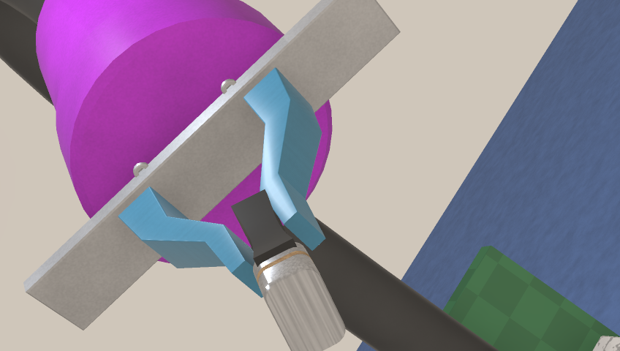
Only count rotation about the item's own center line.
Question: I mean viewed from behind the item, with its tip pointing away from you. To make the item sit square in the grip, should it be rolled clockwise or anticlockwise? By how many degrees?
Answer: clockwise, 18 degrees
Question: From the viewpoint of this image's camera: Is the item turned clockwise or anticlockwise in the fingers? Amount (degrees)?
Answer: clockwise, 18 degrees
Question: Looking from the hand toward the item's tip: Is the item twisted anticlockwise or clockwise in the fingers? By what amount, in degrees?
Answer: anticlockwise, 18 degrees
